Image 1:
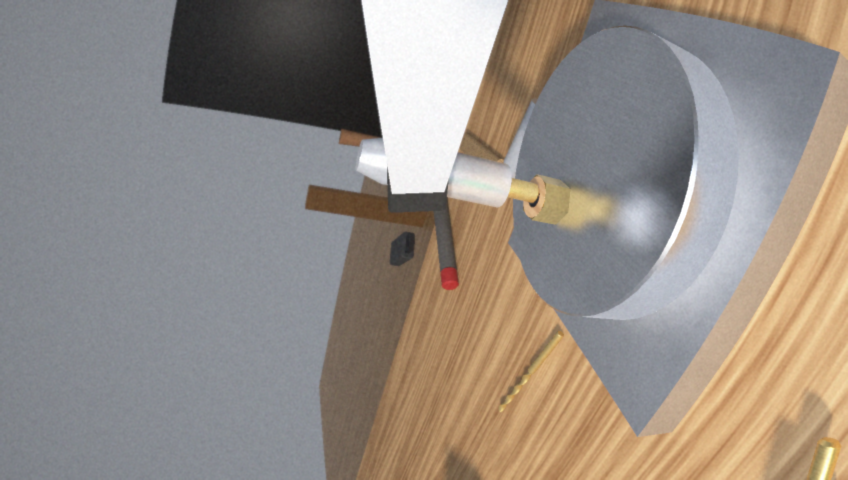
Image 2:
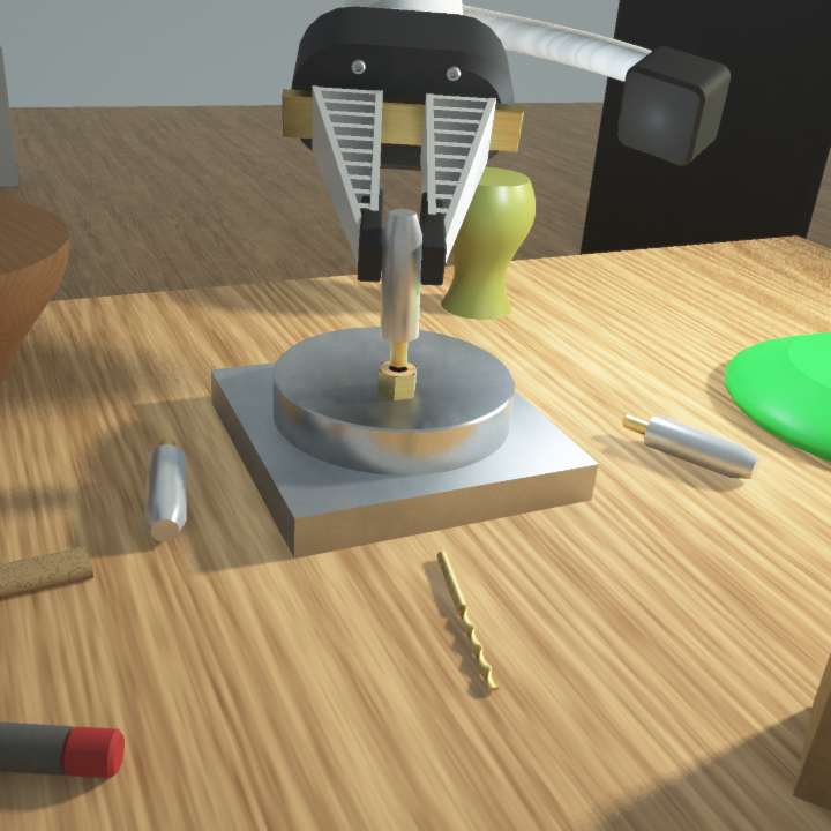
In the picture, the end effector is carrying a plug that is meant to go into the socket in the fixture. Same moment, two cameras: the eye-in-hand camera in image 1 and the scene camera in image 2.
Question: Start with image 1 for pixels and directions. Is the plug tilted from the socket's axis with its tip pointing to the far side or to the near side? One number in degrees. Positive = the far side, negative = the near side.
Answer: -2
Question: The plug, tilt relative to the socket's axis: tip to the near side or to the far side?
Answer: Near side
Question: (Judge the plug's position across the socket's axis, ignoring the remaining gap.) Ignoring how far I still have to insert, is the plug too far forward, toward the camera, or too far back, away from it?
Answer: It's too far forward.
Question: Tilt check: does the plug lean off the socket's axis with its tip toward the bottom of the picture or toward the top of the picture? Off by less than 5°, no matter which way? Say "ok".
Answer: ok
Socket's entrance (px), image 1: [534, 196]
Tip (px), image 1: [535, 193]
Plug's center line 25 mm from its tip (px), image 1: [453, 174]
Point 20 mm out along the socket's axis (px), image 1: [470, 183]
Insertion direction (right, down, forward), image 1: [0.94, 0.14, 0.30]
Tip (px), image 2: [398, 366]
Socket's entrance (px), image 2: [398, 368]
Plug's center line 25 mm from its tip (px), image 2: [400, 292]
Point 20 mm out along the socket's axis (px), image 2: [402, 310]
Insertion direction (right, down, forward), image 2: [-0.07, 0.88, 0.46]
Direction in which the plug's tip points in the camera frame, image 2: [-0.03, 0.88, 0.47]
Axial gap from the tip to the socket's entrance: 0 mm
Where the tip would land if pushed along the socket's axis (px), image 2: [398, 366]
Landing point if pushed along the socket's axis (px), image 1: [536, 193]
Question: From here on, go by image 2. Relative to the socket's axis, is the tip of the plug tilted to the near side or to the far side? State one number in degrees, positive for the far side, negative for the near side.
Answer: 1
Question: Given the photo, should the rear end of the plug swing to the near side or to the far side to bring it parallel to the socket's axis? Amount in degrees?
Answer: 1° to the far side
